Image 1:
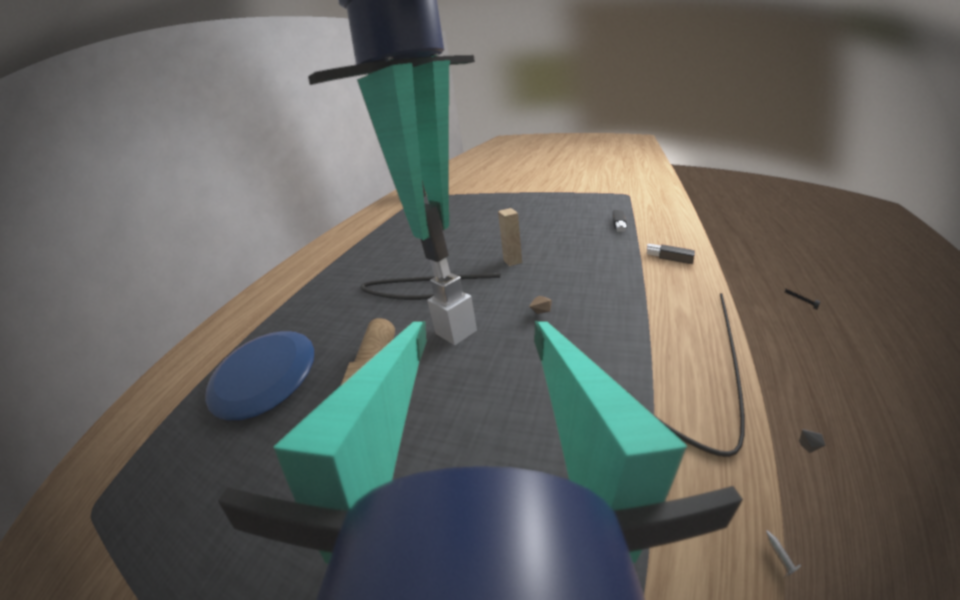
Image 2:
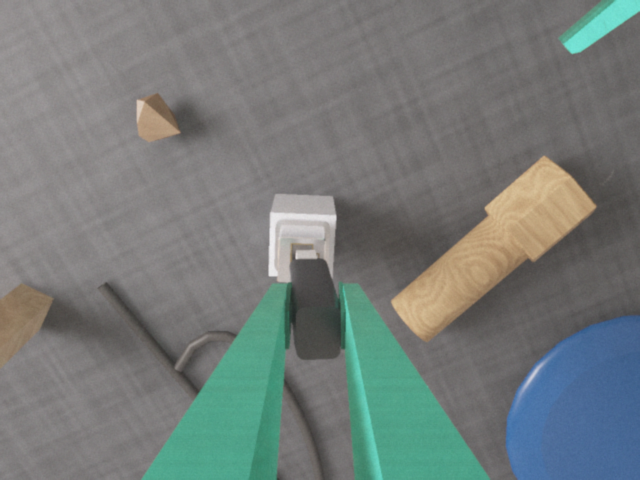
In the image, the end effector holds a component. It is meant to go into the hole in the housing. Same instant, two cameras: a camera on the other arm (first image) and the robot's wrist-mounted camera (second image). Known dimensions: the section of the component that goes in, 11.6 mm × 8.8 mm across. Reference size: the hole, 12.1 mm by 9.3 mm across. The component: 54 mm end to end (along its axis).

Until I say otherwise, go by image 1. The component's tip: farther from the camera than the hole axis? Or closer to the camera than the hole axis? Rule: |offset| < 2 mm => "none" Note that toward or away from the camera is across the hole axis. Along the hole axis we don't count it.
none

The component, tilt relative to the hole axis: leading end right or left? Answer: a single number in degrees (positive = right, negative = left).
3

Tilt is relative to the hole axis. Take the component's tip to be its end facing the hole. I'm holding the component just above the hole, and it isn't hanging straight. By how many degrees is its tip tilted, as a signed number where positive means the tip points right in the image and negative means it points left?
3°

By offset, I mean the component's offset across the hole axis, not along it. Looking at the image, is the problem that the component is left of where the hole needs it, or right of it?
It's left of it.

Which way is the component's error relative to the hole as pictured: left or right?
Left

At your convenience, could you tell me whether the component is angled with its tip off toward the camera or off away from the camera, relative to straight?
Away
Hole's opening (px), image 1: x=444, y=278
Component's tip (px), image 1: x=442, y=274
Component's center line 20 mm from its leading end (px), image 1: x=435, y=251
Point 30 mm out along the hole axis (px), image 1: x=437, y=242
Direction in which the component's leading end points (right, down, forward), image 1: [0.18, 0.80, 0.57]
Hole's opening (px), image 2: x=301, y=260
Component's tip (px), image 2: x=305, y=266
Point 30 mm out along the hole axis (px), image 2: x=300, y=292
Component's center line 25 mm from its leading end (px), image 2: x=310, y=292
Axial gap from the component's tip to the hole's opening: 4 mm
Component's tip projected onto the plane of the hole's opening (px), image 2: x=305, y=262
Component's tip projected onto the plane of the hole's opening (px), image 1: x=443, y=279

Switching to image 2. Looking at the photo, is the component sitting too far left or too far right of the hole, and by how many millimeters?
Too far right, 2 mm

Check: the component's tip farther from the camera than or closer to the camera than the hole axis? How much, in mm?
0 mm

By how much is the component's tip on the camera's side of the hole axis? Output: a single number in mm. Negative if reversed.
0

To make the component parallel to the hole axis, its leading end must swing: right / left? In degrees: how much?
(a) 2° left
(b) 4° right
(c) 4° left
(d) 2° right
b

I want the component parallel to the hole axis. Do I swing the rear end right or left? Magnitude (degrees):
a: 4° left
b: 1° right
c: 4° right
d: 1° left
a
